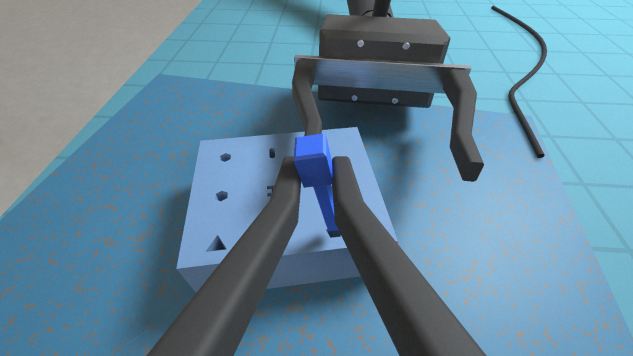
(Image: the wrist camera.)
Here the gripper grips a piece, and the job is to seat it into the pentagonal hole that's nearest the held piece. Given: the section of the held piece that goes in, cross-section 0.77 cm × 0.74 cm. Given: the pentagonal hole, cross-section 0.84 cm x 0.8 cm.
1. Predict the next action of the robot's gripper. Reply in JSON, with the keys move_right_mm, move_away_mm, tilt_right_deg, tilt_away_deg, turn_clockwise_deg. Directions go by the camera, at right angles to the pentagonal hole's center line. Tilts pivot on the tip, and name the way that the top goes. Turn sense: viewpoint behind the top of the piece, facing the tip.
{"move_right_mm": 0.9, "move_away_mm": 1.2, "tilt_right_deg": 10, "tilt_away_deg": 4, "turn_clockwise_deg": -8}
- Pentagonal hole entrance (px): [334, 231]
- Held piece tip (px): [332, 224]
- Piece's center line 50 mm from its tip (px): [313, 156]
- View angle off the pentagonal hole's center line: 31.3°
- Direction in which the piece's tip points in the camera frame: [0.19, 0.61, 0.77]
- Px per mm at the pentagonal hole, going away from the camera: 1.7
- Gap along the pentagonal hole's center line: 8 mm
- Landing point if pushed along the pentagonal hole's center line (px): [332, 233]
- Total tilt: 11.1°
